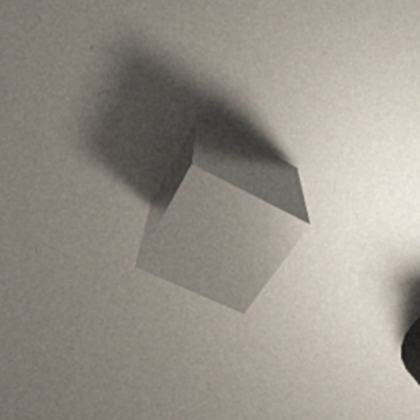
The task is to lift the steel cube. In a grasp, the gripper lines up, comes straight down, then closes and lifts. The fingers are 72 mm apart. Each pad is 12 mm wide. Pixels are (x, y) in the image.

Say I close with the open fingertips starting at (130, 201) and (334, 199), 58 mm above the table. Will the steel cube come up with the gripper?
No.
